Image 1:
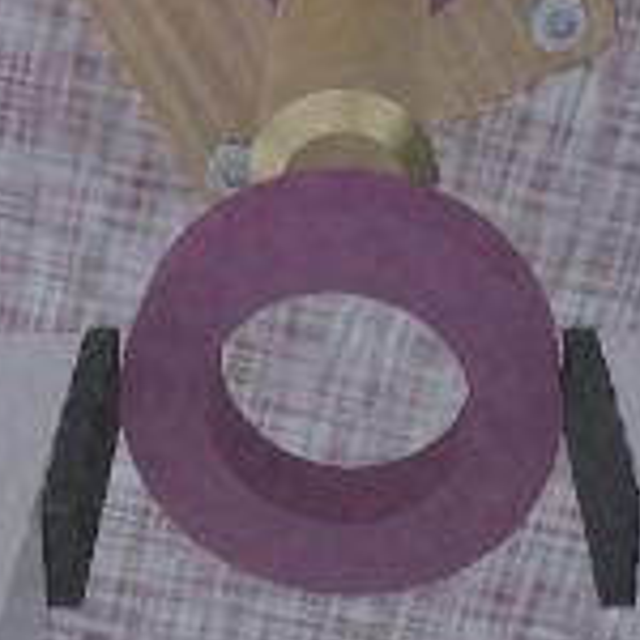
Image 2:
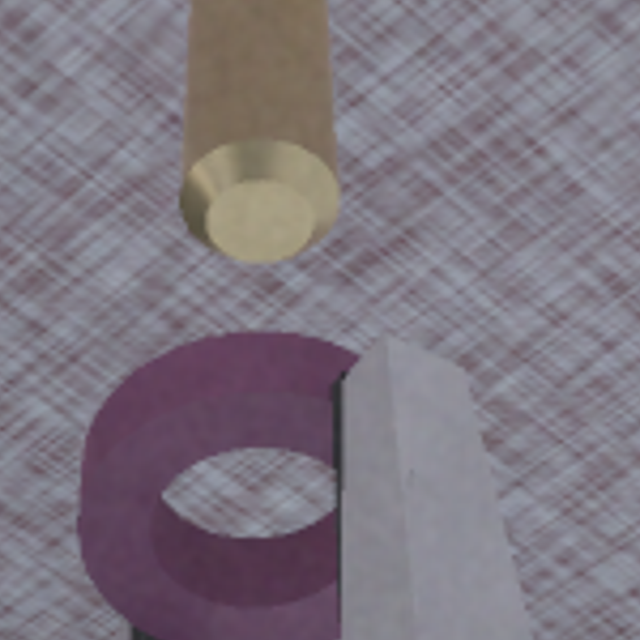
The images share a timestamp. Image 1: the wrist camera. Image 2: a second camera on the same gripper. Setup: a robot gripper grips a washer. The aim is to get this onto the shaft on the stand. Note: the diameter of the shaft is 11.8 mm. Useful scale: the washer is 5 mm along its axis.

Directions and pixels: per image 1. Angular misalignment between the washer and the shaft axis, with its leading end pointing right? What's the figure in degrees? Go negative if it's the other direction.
3

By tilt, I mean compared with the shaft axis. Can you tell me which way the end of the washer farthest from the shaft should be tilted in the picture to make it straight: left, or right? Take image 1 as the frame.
Right

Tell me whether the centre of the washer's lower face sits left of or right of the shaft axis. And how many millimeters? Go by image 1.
0.7 mm right
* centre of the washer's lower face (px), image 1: (346, 358)
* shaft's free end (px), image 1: (343, 190)
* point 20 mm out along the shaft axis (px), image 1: (332, 359)
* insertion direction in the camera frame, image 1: [0.03, -0.35, 0.94]
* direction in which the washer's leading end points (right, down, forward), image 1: [0.08, -0.35, 0.93]
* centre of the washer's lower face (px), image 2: (255, 461)
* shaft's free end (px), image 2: (260, 222)
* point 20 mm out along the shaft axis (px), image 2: (262, 458)
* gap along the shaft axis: 19.8 mm
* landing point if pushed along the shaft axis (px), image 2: (254, 227)
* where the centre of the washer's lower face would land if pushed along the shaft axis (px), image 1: (354, 191)
